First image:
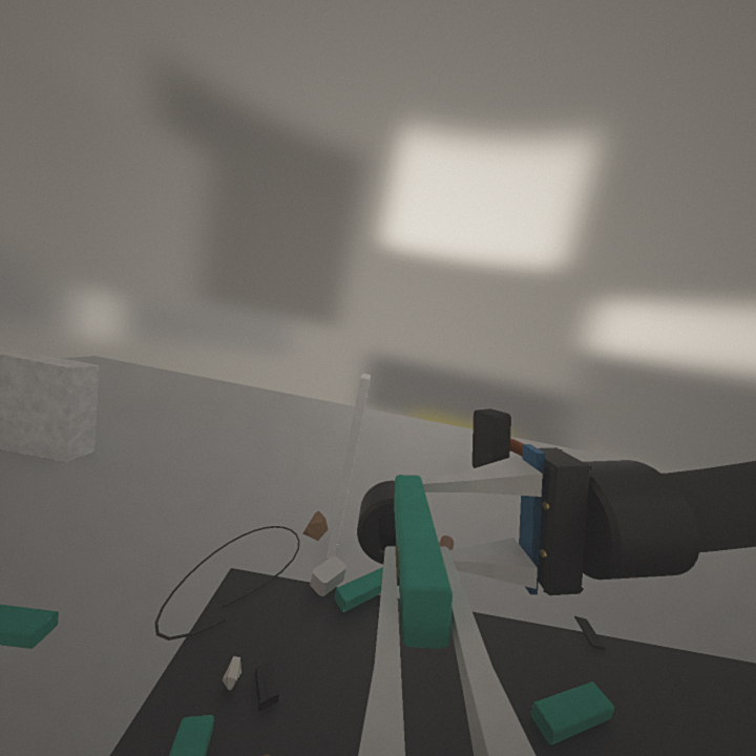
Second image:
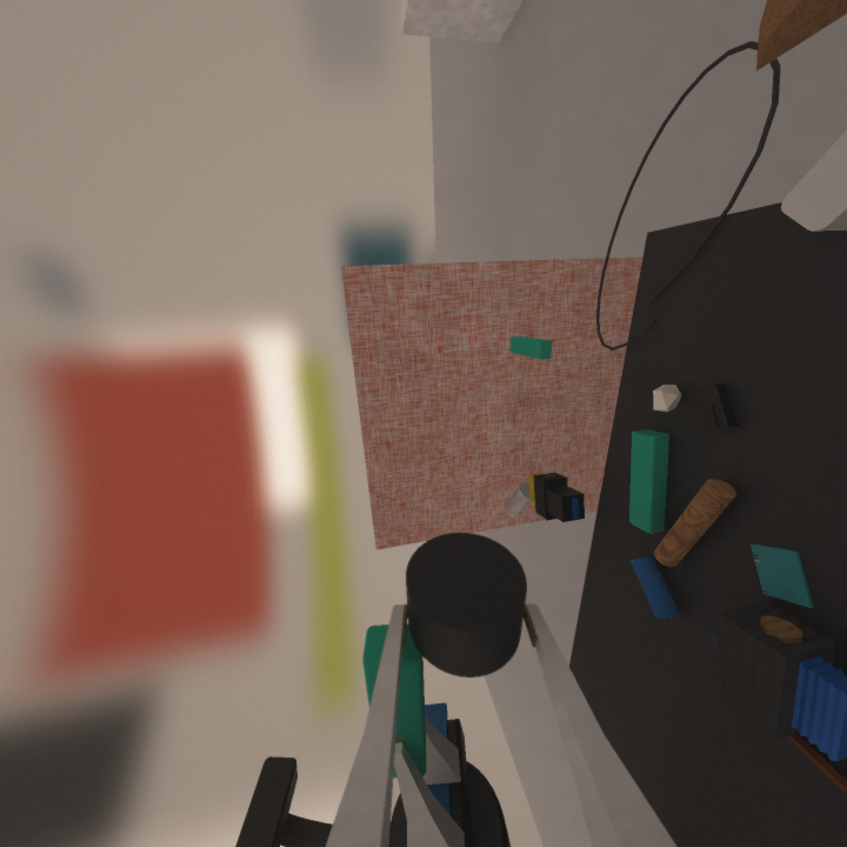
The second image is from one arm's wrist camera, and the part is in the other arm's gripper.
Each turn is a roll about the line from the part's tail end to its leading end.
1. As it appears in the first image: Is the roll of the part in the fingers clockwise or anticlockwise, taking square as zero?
clockwise
